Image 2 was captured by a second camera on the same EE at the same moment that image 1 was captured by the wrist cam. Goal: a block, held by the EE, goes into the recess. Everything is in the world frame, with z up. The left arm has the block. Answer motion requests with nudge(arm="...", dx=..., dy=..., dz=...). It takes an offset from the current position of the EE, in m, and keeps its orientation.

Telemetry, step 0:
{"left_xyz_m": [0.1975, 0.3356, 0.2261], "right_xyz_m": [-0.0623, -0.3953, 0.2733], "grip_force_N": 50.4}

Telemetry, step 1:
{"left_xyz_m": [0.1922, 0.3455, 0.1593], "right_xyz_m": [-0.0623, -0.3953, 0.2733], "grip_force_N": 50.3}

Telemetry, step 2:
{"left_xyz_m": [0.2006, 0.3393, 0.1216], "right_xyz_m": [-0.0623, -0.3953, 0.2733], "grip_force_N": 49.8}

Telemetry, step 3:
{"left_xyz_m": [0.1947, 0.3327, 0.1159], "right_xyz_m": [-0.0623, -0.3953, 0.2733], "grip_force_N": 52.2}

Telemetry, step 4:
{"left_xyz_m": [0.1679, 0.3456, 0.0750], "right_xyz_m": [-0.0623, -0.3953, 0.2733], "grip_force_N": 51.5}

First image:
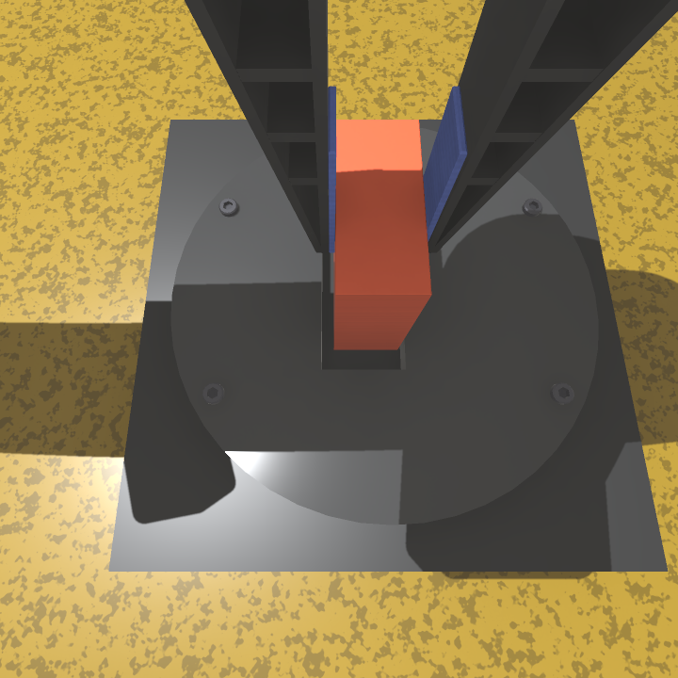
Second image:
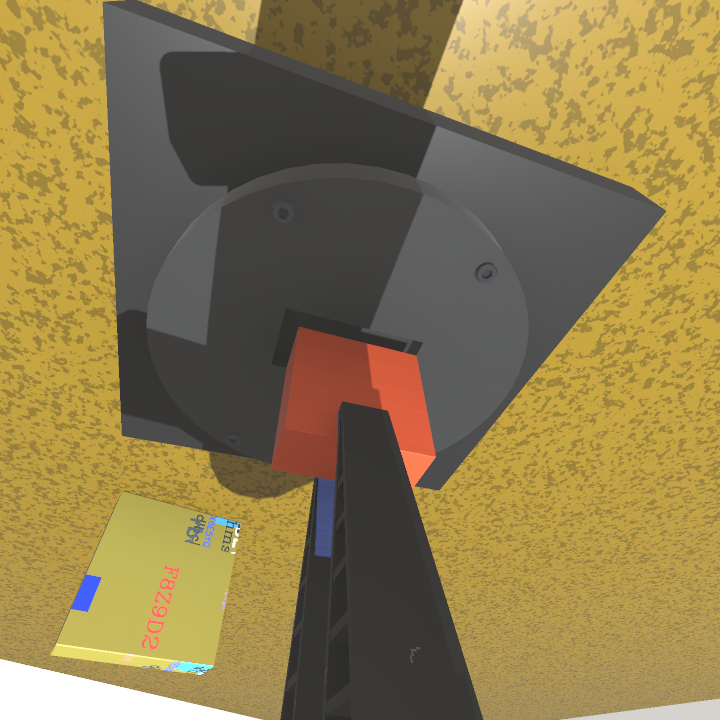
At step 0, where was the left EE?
[0.1975, 0.3356, 0.2261]
